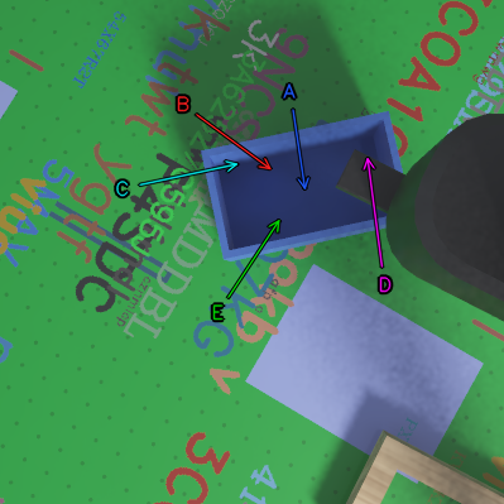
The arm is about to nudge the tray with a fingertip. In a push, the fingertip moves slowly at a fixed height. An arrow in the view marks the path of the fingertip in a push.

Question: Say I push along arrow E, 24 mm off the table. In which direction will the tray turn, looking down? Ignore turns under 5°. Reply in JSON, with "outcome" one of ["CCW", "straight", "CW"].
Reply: {"outcome": "CW"}
